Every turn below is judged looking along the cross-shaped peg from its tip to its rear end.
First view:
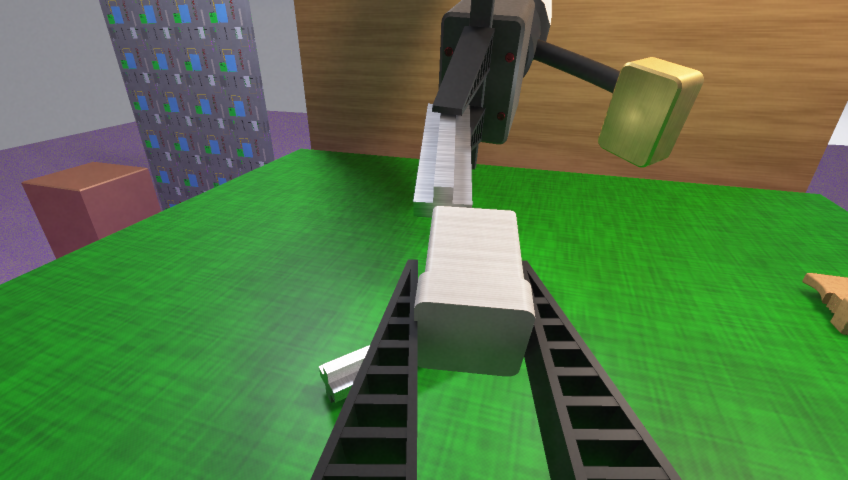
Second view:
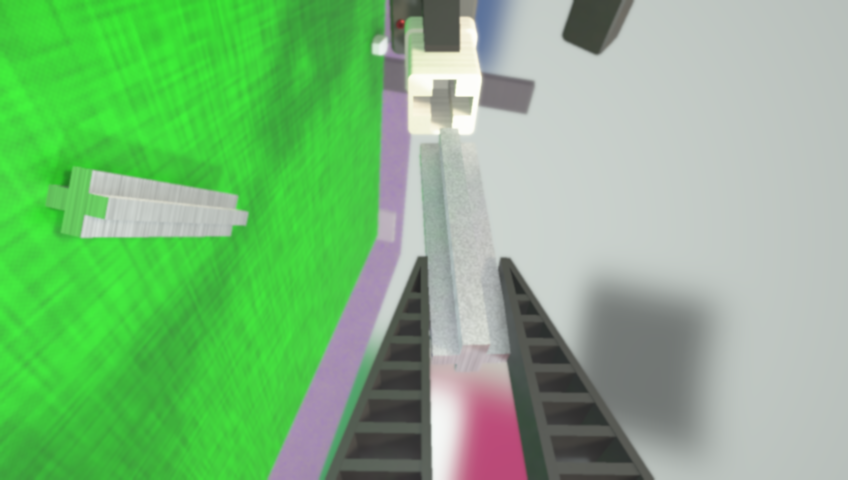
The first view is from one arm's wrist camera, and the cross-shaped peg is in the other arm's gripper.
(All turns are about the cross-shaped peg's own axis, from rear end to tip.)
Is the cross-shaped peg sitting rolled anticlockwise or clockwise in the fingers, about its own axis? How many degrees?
Anticlockwise, 0.1°
